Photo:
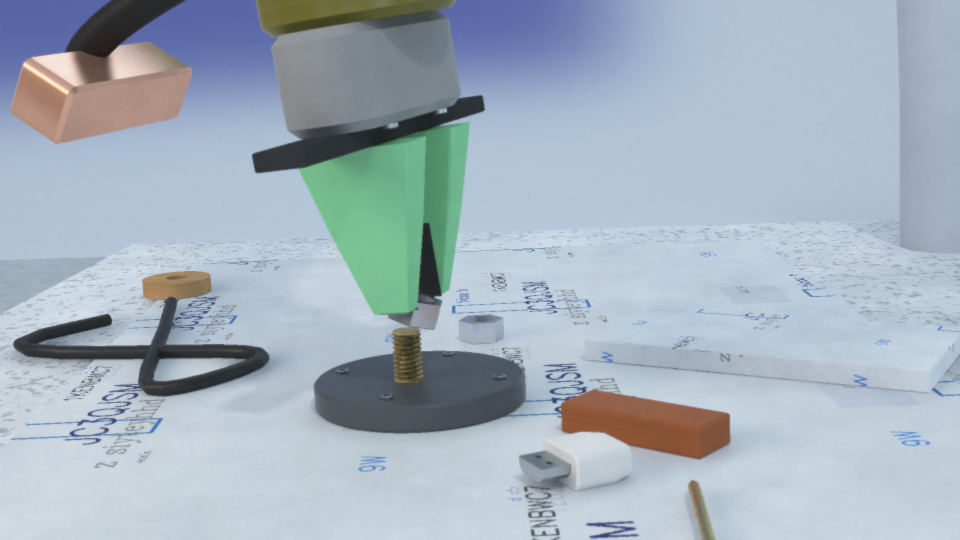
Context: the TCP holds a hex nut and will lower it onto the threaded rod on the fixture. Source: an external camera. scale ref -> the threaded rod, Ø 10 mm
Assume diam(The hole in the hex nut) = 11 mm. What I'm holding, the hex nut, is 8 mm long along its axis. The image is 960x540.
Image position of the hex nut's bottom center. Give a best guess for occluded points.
[412, 321]

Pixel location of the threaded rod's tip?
[406, 330]

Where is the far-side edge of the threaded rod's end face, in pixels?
[406, 327]

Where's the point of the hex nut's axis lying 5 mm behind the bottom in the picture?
[415, 307]

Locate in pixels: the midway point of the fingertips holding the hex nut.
[412, 303]

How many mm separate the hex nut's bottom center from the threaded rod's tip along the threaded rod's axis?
3.3 mm

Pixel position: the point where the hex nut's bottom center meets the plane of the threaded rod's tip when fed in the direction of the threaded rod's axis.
[412, 330]

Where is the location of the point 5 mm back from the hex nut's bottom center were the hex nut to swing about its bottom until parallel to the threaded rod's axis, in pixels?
[411, 306]

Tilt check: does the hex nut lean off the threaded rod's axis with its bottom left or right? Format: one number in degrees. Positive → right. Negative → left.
-17

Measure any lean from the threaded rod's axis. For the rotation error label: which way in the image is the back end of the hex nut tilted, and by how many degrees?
Right, 17°
